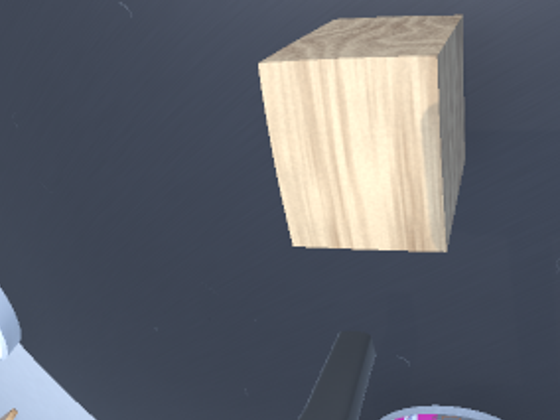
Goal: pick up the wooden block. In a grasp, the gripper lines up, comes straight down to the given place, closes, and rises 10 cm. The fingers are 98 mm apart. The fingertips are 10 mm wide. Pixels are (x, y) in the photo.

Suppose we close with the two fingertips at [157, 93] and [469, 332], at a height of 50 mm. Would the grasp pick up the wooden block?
No.
